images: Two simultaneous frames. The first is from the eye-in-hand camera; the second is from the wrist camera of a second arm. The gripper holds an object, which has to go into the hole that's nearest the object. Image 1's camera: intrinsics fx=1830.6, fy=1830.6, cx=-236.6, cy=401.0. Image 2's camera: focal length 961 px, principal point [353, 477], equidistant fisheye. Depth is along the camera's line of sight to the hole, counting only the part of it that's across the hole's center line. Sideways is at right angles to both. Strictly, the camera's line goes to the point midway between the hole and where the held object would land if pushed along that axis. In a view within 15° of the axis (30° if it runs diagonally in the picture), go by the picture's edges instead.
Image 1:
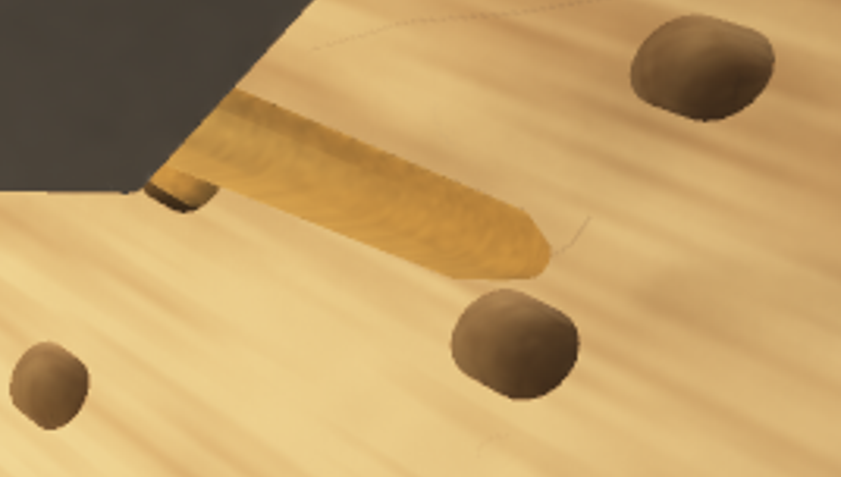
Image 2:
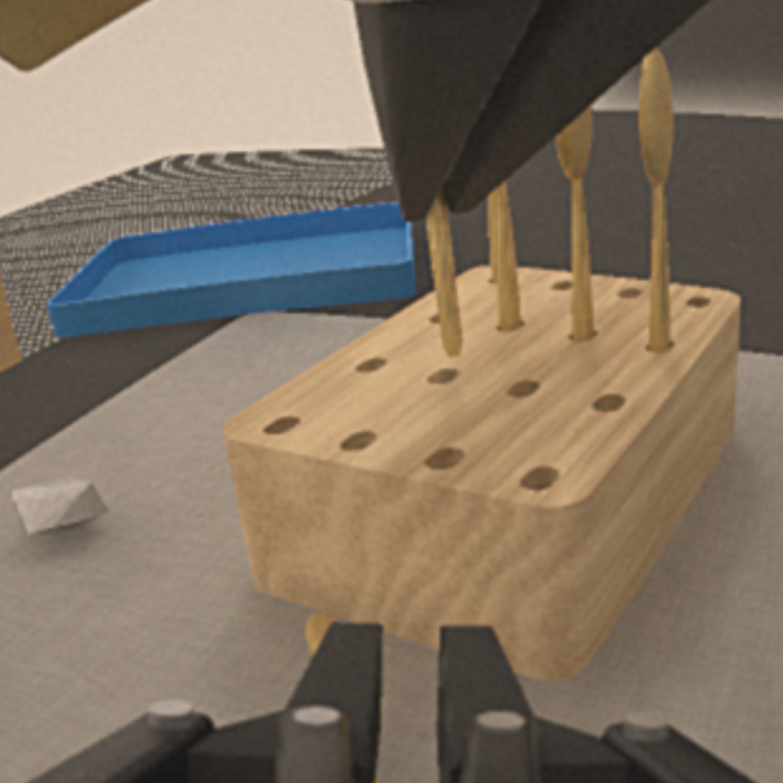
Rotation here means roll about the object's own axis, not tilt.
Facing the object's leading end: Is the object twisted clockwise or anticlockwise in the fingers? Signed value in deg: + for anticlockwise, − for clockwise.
26.0

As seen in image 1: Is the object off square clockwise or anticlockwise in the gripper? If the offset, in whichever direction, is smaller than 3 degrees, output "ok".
Clockwise

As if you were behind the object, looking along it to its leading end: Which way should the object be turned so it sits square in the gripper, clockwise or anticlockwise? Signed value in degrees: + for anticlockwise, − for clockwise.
26.0

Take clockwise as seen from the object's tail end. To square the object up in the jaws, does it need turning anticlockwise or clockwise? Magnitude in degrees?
26.0 degrees anticlockwise
